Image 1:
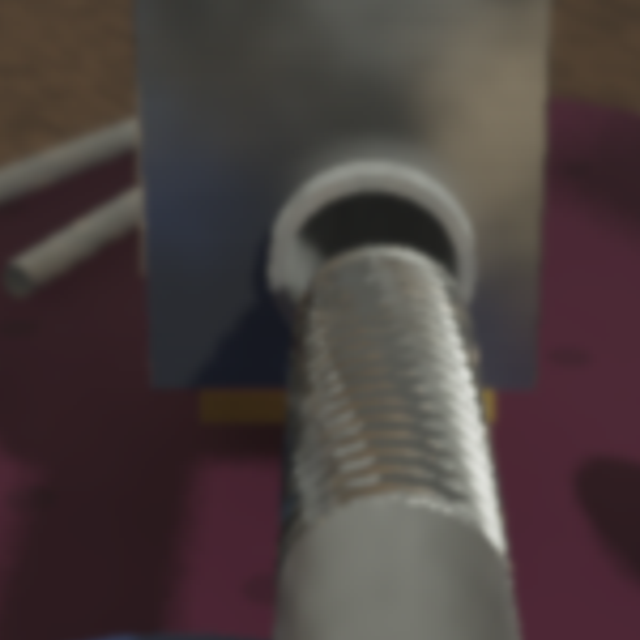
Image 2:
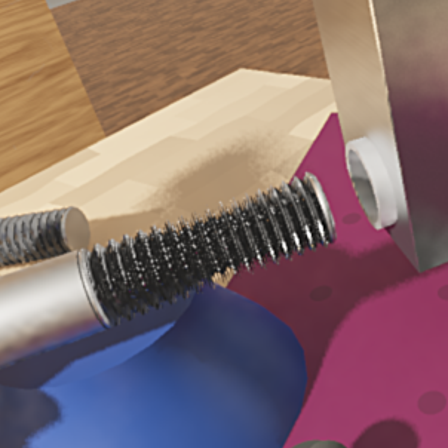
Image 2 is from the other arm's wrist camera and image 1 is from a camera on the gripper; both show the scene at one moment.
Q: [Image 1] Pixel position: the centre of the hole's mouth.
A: (372, 271)
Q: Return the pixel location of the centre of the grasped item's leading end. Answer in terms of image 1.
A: (381, 325)
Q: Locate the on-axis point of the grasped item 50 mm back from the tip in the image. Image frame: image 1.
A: (392, 565)
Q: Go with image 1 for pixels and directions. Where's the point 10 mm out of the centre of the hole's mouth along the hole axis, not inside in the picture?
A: (373, 306)
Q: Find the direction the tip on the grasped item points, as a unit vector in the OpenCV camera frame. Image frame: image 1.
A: [0.02, -0.36, 0.93]
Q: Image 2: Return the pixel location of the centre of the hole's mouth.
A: (362, 186)
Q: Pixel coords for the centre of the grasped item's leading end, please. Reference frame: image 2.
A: (323, 207)
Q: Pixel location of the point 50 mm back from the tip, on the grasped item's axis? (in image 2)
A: (120, 279)
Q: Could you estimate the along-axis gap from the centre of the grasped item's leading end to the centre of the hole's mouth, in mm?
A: 11.7 mm
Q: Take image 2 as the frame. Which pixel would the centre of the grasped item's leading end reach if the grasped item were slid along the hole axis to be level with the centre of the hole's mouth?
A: (365, 192)
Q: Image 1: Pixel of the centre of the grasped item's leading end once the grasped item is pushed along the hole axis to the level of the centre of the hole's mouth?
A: (379, 283)
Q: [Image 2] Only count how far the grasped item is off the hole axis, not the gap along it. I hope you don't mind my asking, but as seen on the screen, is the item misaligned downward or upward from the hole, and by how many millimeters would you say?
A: Downward, 1.8 mm
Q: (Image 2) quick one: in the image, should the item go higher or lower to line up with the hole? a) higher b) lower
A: a
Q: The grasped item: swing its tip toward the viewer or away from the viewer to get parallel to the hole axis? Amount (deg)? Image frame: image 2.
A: Toward, 0.5 deg
